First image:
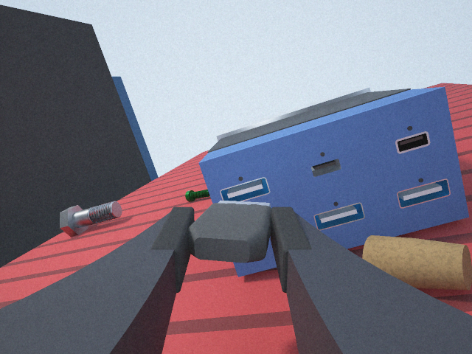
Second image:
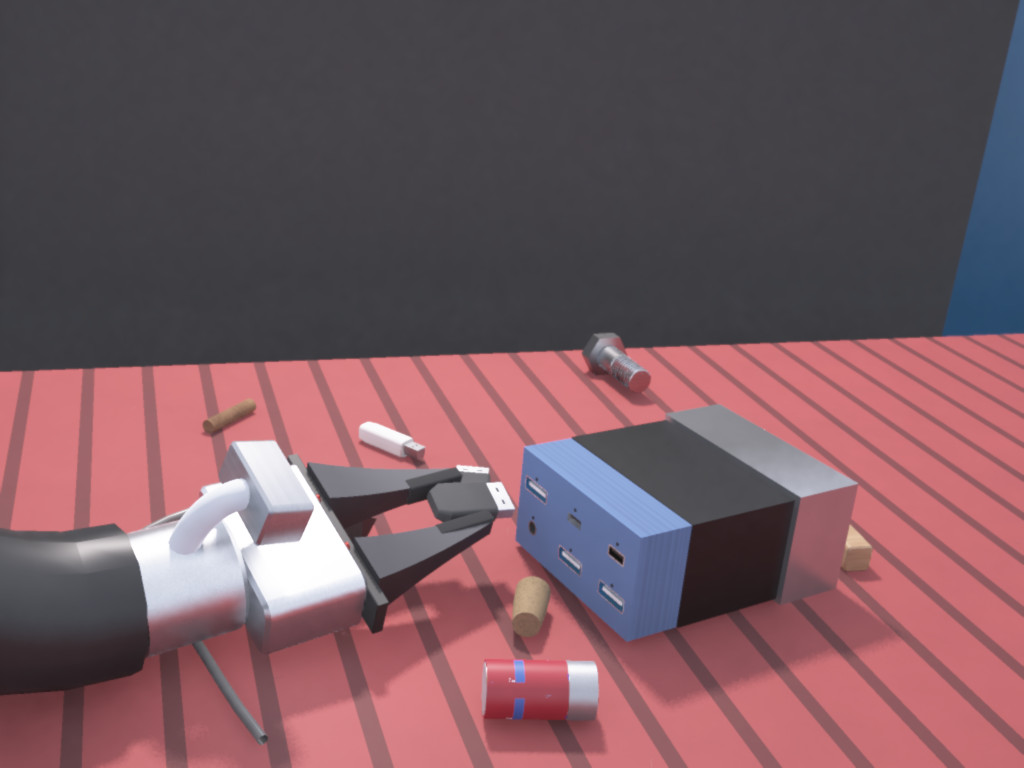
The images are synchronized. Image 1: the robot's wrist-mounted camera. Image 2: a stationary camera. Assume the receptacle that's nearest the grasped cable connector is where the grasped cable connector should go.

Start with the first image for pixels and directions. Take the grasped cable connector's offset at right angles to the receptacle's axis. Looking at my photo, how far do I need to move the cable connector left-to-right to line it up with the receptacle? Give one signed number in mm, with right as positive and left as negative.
-0.9 mm

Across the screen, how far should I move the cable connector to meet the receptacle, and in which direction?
0.9 mm to the left

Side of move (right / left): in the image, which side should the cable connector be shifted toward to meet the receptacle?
Left

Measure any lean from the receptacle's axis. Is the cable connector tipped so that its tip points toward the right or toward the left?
Its tip points toward the right.

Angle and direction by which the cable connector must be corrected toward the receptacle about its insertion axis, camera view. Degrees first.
18° counterclockwise

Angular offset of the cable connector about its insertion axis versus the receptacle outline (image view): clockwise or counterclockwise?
clockwise

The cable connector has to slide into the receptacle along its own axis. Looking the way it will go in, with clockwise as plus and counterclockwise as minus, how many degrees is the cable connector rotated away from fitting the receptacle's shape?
+18°

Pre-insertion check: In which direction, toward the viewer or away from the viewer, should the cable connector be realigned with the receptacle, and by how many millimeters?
Toward the viewer, 2.4 mm

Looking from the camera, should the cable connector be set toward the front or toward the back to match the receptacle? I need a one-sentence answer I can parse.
It should be set toward the front.

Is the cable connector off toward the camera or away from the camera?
away from the camera

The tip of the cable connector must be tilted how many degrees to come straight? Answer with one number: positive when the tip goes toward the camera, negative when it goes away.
+2°

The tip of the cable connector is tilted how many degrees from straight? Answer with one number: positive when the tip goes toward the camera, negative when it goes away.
-2°

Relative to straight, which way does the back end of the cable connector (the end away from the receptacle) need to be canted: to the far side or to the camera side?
Far side
